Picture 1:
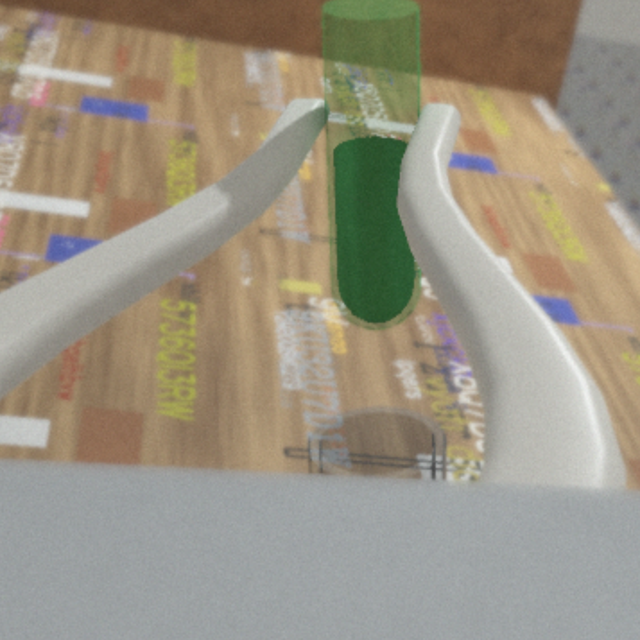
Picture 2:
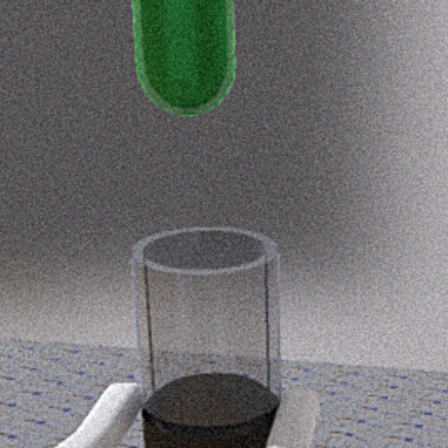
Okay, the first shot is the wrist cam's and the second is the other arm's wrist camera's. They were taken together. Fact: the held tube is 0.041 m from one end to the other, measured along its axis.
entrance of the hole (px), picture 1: [377, 442]
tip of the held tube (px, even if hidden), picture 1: [377, 324]
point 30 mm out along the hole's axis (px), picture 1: [372, 230]
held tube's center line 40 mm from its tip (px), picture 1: [370, 18]
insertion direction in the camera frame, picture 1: [-0.02, 0.93, 0.37]
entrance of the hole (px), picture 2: [205, 249]
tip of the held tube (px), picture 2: [188, 114]
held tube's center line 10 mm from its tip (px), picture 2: [184, 25]
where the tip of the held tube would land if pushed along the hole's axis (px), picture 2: [194, 247]
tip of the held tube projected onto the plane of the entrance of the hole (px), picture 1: [379, 435]
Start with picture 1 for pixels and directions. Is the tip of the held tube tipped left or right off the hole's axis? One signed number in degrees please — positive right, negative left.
0
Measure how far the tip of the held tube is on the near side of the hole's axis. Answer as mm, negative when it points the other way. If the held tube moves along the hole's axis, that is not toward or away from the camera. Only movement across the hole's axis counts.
-1.5
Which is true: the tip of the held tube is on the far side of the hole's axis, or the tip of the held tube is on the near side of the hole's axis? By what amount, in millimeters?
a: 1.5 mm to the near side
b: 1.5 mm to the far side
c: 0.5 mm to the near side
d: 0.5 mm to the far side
b
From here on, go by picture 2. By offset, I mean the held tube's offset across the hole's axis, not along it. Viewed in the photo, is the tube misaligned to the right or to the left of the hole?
Left
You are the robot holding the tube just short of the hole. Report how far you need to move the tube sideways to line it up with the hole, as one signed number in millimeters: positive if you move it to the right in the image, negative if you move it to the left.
+1.2 mm
